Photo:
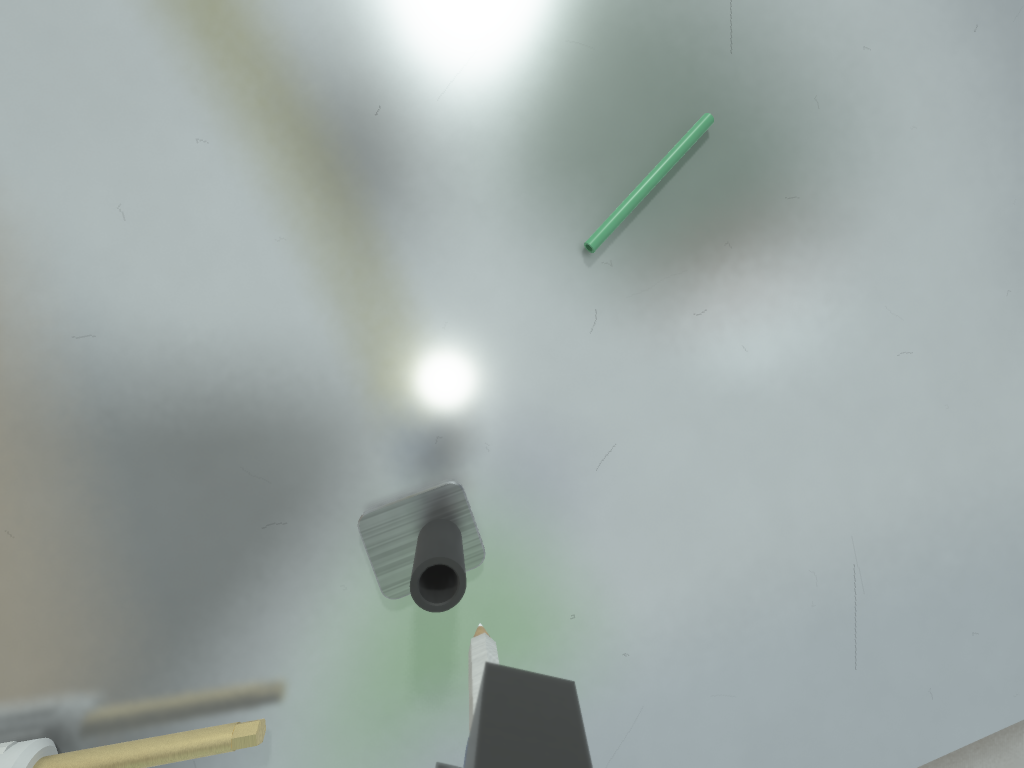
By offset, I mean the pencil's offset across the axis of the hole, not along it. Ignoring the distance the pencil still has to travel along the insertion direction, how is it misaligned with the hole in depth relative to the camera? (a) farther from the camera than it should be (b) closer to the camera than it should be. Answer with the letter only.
a
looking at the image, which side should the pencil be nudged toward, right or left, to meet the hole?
left
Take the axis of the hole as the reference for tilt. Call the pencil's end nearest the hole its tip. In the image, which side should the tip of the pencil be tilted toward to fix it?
Left
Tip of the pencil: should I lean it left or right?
Left.
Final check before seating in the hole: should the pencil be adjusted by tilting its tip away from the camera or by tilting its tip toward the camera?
It should be adjusted by tilting its tip 10° toward the camera.
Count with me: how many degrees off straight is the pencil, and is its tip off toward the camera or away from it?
10 degrees, away from the camera.
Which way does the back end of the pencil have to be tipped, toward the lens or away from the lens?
Away from the lens
